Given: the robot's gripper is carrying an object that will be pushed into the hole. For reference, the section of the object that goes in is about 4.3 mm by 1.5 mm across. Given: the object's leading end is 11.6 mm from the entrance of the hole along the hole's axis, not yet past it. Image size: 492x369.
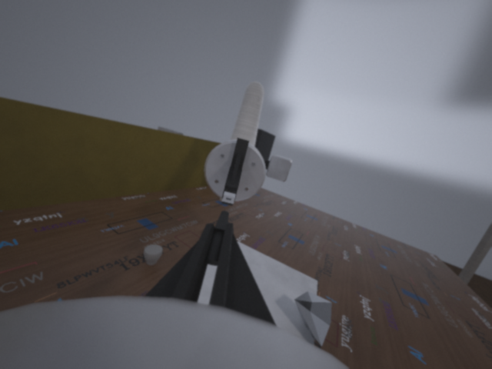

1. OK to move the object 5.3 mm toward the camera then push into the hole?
Yes. It's already straight, so go ahead.
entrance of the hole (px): (228, 199)
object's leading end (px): (225, 211)
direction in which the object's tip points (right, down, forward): [0.00, -0.28, 0.96]
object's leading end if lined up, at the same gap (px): (227, 204)
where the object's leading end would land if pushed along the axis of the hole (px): (227, 205)
